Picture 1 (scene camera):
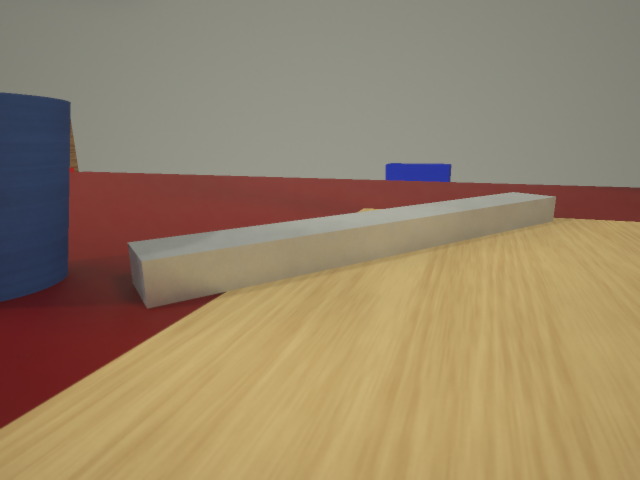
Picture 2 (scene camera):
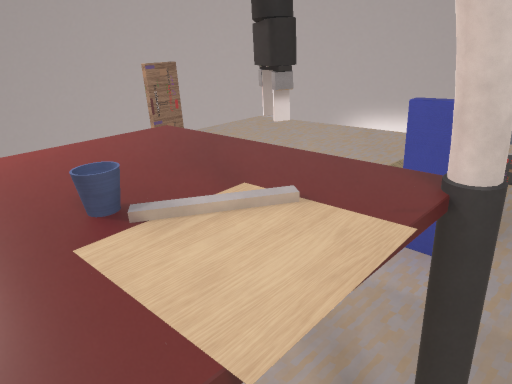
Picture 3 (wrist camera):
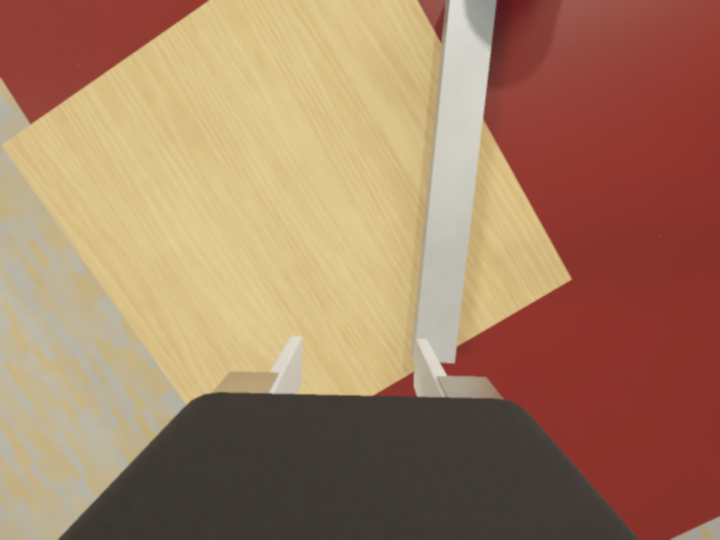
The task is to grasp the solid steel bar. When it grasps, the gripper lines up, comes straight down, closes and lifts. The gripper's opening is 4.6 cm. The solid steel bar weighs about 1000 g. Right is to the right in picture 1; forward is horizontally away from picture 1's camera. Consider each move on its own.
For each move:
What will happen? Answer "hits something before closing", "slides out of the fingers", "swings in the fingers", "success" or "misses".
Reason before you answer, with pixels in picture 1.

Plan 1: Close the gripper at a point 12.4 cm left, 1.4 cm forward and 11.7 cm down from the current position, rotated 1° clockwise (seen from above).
Open fingertips: (333, 191) and (389, 200)
Their height above the table: 2.5 cm
Way in: clear.
Between the pads: nothing. They close 0.8 cm short of it.
Answer: misses

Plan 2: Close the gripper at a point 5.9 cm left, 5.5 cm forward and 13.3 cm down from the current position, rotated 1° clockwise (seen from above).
Open fingertips: (424, 206) and (482, 215)
Their height above the table: 0.9 cm
Way in: a finger hits the solid steel bar at (475, 205).
Answer: hits something before closing

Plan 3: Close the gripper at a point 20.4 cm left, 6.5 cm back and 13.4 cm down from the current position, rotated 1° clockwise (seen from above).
Open fingertips: (149, 259) and (181, 291)
Their height above the table: 0.8 cm
Way in: clear.
The fingers overlap it by 0.9 cm from their tips.
Width at the pads: 3.0 cm
Once gripped, the pads press on it head-on.
Weight: about 1000 g
Center of mass: (396, 229), 12.2 cm horizontally from the middle of where it's gripped
That's more twist than the pads can resist.
Answer: swings in the fingers

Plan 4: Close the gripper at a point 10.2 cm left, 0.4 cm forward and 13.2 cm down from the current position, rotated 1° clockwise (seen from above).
Open fingertips: (371, 219) and (435, 233)
Their height above the table: 1.0 cm
Way in: clear.
The fingers overlap it by 0.7 cm from their tips.
Width at the pads: 3.1 cm
Once gripped, the pads press on it head-on.
Weight: about 1000 g
Center of mass: (396, 229), 0.3 cm horizontally from the middle of where it's gripped
The pads can hold that.
Answer: success

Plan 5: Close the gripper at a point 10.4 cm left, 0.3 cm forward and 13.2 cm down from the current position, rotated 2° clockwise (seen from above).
Open fingertips: (368, 219) and (431, 233)
Their height above the table: 1.0 cm
Way in: clear.
The fingers overlap it by 0.6 cm from their tips.
Width at the pads: 3.0 cm
Once gripped, the pads press on it head-on.
Weight: about 1000 g
Center of mass: (396, 229), 0.1 cm horizontally from the middle of where it's gripped
The pads can hold that.
Answer: success

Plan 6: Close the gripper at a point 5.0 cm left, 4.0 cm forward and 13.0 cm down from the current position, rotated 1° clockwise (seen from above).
Open fingertips: (443, 205) and (508, 215)
Their height above the table: 1.2 cm
Way in: clear.
The fingers overlap it by 0.5 cm from their tips.
Width at the pads: 3.0 cm
Once gripped, the pads press on it head-on.
Weight: about 1000 g
Center of mass: (396, 229), 6.5 cm horizontally from the middle of where it's gripped
That's more twist than the pads can resist.
Answer: swings in the fingers
